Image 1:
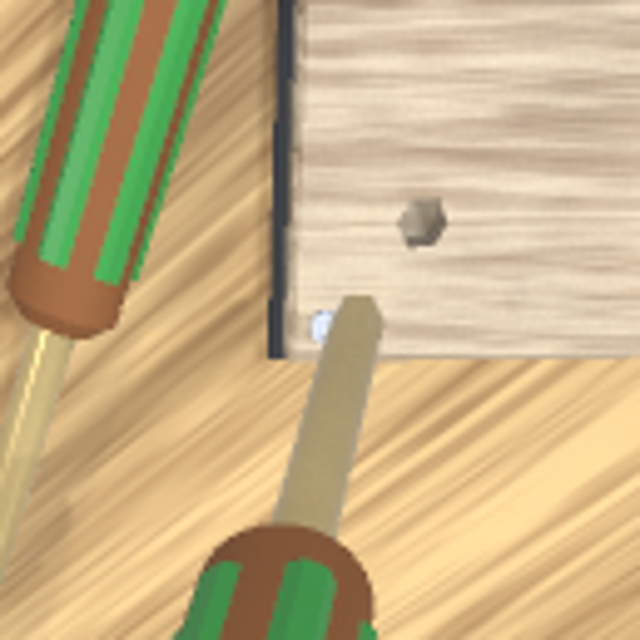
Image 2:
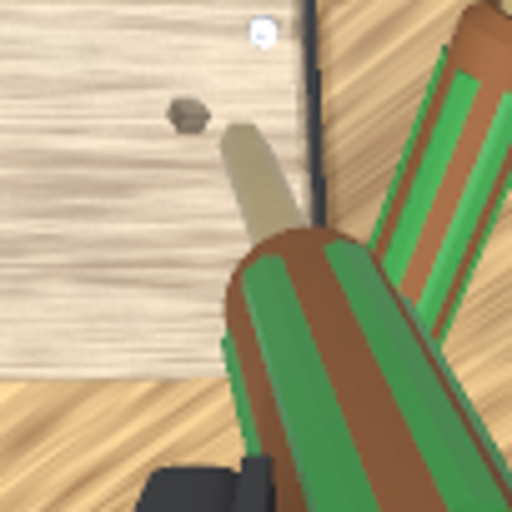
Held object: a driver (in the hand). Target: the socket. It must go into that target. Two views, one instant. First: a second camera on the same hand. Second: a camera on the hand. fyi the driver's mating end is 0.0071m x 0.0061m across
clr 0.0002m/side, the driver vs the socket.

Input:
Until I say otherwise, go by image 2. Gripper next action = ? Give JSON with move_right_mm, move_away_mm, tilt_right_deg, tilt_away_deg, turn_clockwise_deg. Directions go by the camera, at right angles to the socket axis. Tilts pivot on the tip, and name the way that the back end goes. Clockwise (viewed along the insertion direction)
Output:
{"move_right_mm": -9.0, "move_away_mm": 10.2, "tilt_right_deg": -8, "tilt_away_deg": 12, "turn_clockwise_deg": 0}
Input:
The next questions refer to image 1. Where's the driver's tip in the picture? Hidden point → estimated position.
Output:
(358, 318)
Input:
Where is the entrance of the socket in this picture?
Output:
(422, 223)
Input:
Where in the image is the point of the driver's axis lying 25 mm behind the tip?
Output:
(337, 400)
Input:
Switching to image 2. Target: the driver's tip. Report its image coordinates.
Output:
(242, 142)
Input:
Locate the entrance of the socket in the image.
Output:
(188, 115)
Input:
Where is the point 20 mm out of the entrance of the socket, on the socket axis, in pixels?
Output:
(172, 165)
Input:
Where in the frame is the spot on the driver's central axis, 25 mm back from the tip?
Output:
(260, 188)
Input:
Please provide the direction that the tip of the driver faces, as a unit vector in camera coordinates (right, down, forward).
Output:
[-0.19, -0.44, 0.88]
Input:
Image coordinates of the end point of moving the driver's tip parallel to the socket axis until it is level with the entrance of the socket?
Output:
(257, 75)
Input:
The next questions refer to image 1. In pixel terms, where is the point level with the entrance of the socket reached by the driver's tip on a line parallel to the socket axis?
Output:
(338, 273)
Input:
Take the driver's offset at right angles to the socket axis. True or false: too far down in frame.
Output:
True
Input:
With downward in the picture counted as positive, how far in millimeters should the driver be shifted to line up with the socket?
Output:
-7 mm
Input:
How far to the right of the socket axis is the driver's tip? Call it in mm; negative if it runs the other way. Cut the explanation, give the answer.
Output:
-12
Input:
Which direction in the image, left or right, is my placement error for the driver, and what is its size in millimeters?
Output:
Left, 12 mm
